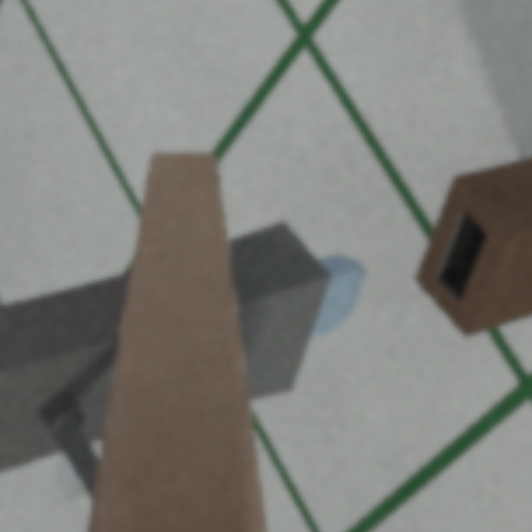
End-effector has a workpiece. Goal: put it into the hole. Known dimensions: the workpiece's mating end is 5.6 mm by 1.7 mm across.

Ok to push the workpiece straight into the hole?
Yes. It's lined up and straight, so push it straight in.
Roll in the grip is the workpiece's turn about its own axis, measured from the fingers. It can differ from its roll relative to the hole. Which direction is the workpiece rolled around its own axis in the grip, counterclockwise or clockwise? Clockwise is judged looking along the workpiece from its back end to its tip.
clockwise
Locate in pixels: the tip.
(354, 287)
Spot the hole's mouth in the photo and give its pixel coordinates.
(461, 256)
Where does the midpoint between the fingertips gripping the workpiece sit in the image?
(181, 310)
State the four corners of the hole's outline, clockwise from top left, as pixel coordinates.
(463, 210), (486, 234), (459, 301), (437, 278)
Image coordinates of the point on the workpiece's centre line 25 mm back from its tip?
(21, 383)
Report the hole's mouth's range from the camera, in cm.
11.7 cm
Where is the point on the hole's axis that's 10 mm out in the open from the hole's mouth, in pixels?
(351, 287)
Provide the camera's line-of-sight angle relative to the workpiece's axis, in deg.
54°
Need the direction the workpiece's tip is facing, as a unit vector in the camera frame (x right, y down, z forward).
[0.82, -0.10, 0.56]
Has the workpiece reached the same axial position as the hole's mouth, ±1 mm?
no
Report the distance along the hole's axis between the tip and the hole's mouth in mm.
9.8 mm
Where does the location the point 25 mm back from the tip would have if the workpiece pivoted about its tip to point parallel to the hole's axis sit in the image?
(21, 381)
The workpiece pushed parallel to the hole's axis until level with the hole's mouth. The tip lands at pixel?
(462, 256)
